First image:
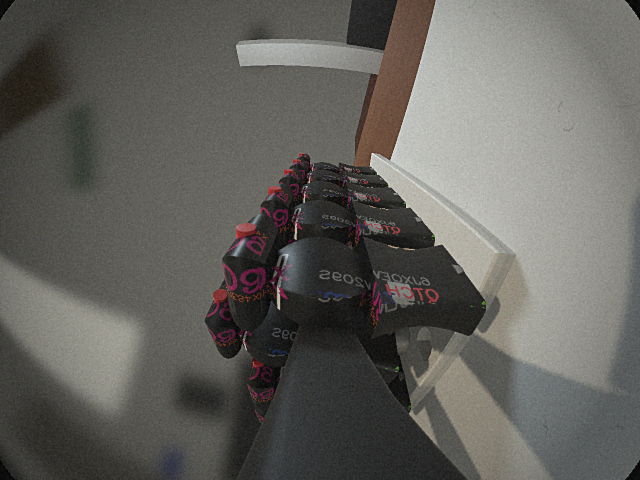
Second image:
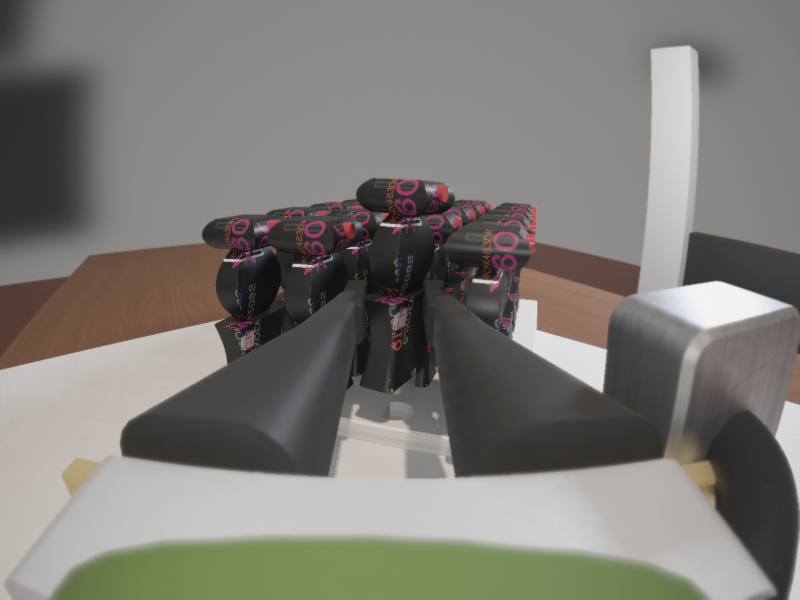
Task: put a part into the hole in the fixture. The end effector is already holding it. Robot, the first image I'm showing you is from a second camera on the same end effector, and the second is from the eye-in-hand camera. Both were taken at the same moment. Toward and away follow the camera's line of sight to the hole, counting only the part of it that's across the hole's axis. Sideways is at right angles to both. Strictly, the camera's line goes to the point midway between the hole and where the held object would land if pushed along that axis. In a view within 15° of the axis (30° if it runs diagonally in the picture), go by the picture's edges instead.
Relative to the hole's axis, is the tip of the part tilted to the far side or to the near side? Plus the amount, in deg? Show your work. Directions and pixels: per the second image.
If it were straight, the part would be seen about 63° from end-on
It's seen about 65° from end-on
Its rear end leans 65 - 63 = 2° to the far side, so its tip points to the near side
=> 2° to the near side

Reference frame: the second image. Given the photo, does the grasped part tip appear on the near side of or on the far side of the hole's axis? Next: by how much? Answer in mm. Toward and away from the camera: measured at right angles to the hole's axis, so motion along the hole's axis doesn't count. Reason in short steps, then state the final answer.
The second image: tip at (396, 387), hole at (395, 410)
The first image: tip at (403, 338), hole at (423, 344)
Let g be the gap along the axis, d the offset away from the second image's camera, and s the offset to the right in the second image
s ≈ 0.1 mm
In the second image it looks 9.7 mm out along the axis: 0.87 g + 0.5 d = 9.7
In the first image it looks -3.1 mm across the axis (down is positive): -0.56 d - 0.83 s = -3.1
Solving: g = 8.1 mm, d = 5.4 mm
=> 5.4 mm to the far side

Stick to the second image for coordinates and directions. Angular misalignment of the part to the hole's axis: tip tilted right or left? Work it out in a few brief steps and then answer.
Tip at (396, 387)
50 mm back along its center line: (403, 267)
If it were straight, that would be at (398, 267)
The difference has a component of 4.5 px right
At about 2.65 px/mm, that's 4.5 / 2.65 = 1.7 mm
Its rear end leans asin(1.7 / 50) = 2° that way, so its tip points left
=> Left

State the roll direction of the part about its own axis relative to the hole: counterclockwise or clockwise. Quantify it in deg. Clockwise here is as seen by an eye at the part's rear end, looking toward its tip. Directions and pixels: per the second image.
9° clockwise
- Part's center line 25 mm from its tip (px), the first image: (348, 335)
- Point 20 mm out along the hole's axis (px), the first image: (380, 345)
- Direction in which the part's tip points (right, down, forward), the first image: [0.99, 0.13, 0.00]
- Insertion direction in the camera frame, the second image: [-0.02, 0.96, 0.27]
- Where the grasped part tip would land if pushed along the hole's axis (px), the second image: (396, 404)
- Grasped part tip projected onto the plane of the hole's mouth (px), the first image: (419, 338)
